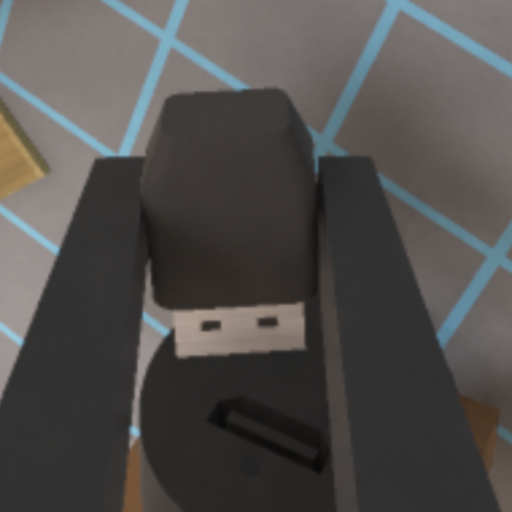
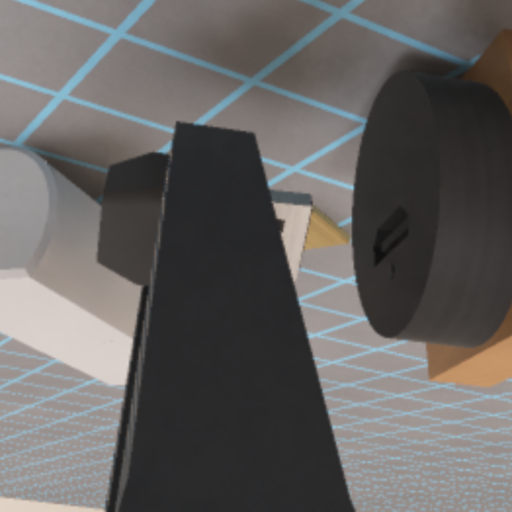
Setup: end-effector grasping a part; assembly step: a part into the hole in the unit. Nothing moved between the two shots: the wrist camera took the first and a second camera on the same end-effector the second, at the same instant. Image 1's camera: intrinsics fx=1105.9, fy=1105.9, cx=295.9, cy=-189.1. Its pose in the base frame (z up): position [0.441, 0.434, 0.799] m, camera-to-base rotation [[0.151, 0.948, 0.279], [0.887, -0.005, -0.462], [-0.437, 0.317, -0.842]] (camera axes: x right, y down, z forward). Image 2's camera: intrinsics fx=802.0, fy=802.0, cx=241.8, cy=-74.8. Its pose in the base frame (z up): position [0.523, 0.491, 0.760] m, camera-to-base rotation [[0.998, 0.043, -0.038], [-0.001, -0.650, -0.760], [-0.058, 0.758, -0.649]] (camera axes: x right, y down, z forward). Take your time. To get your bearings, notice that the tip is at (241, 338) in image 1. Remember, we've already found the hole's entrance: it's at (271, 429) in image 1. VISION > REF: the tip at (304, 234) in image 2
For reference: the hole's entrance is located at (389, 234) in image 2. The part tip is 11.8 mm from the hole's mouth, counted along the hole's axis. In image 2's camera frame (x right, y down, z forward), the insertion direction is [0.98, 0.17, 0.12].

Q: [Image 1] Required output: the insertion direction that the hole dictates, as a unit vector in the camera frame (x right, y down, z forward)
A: [-0.03, 0.93, 0.37]
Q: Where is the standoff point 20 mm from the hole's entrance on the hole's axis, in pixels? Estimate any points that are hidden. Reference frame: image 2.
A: (255, 216)
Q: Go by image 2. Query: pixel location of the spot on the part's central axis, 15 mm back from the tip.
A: (203, 223)
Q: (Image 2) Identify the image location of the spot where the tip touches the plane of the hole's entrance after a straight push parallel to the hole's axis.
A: (380, 244)
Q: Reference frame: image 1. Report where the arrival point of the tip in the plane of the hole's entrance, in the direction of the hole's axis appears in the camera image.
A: (240, 416)
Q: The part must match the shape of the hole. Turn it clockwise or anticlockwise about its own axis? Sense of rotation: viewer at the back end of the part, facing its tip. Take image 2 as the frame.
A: Clockwise
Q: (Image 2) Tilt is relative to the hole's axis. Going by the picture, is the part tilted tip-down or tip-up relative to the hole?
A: tip-up
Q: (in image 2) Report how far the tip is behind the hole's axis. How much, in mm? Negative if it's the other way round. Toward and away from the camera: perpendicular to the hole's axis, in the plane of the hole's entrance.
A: 3.7
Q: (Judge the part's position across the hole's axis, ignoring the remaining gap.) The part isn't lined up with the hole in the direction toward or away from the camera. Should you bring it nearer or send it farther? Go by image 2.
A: Nearer
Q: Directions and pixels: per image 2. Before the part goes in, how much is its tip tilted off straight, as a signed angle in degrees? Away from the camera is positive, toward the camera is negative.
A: -4.0°
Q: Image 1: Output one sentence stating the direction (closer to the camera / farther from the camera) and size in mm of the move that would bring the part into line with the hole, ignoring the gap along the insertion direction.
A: Move it 1.7 mm closer to the camera.
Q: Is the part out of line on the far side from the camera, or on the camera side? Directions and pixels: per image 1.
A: On the far side from the camera, 1.7 mm.
